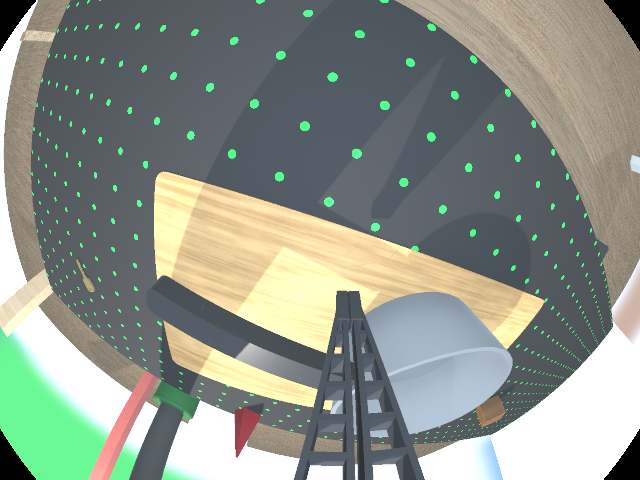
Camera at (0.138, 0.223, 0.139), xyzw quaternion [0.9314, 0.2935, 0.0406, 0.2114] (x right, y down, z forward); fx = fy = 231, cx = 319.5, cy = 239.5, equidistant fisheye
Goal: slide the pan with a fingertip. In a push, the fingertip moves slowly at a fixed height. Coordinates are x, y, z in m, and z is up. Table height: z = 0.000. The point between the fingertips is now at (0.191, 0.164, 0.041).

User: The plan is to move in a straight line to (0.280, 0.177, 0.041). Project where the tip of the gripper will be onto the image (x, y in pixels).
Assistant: (454, 336)

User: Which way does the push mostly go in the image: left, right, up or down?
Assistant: right

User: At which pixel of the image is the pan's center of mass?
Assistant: (409, 365)

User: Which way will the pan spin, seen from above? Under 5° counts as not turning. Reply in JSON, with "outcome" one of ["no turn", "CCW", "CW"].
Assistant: {"outcome": "CW"}
